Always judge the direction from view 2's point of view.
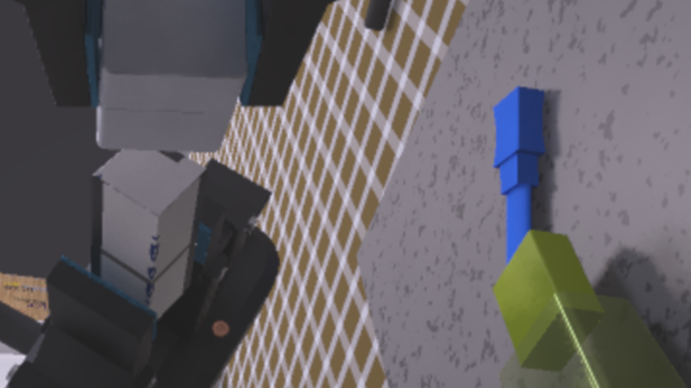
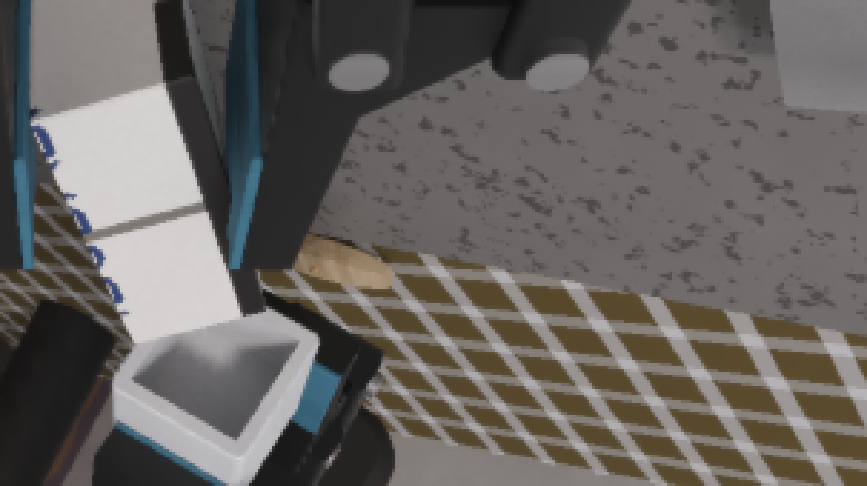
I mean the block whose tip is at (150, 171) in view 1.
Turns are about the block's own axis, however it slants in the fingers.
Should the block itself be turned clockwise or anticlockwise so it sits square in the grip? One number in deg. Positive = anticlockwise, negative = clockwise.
-5.2
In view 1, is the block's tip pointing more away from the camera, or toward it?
toward
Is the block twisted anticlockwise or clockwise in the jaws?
anticlockwise
